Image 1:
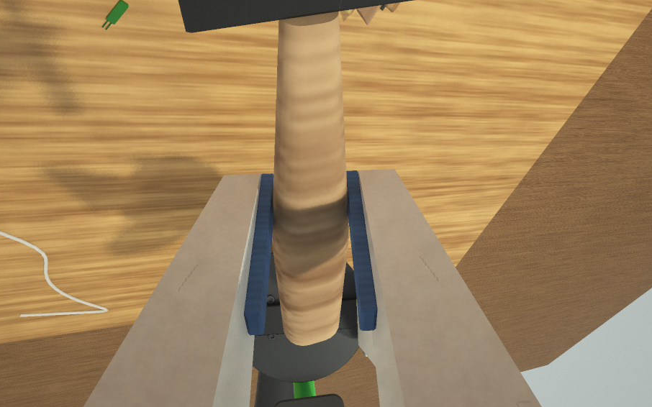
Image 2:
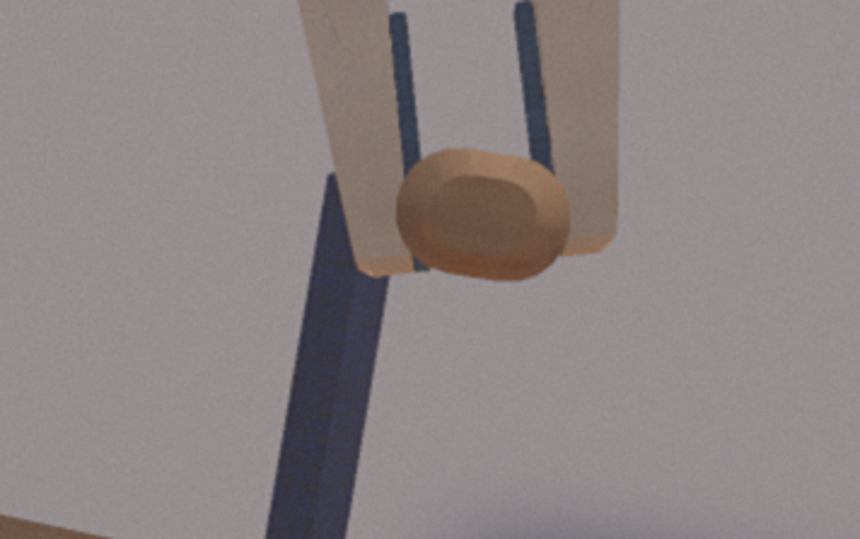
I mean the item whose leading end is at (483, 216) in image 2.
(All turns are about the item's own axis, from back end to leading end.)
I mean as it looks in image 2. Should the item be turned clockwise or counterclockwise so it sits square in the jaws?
Counterclockwise

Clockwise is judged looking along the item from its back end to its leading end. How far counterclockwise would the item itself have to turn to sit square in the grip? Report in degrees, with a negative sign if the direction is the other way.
-15
